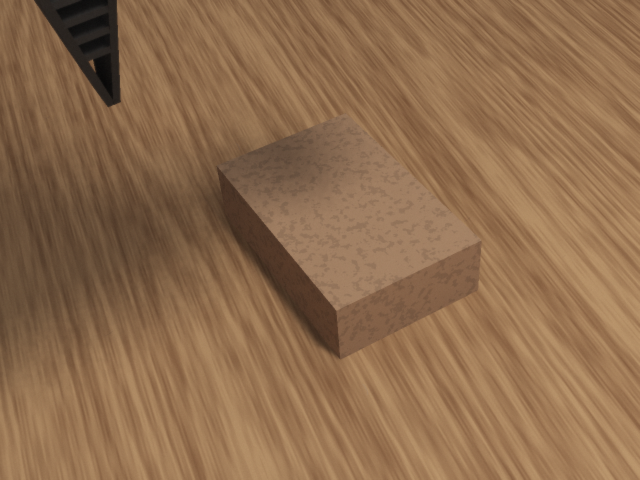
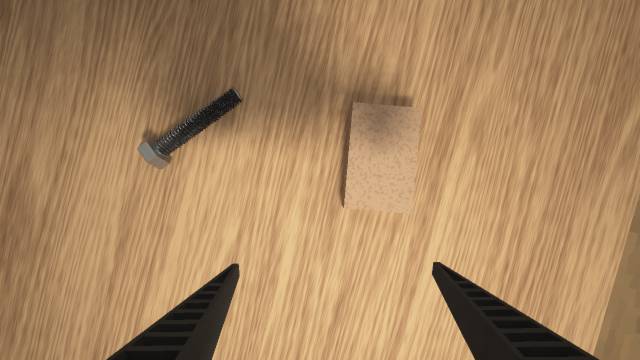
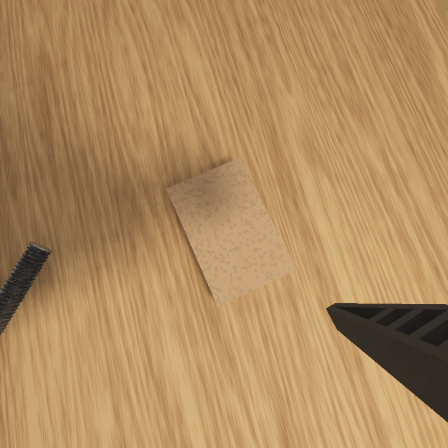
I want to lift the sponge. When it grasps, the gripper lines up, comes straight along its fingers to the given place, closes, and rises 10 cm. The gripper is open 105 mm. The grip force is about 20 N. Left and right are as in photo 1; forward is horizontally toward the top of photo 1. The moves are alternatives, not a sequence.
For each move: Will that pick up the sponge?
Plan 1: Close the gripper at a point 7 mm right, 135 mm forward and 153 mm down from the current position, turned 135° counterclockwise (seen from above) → No.
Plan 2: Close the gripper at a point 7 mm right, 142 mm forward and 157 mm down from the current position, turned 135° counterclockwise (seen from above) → No.
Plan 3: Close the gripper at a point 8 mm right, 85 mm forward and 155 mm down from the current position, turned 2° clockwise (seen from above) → Yes.
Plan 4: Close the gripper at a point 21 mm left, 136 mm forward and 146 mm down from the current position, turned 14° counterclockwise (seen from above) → No.
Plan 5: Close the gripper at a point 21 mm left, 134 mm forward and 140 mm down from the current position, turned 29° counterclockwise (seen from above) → No.
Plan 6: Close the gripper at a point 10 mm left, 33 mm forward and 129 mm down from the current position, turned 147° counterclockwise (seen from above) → No.
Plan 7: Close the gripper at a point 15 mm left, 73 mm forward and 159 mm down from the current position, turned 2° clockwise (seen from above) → No.
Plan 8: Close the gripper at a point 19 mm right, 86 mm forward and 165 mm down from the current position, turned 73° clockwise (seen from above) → No.
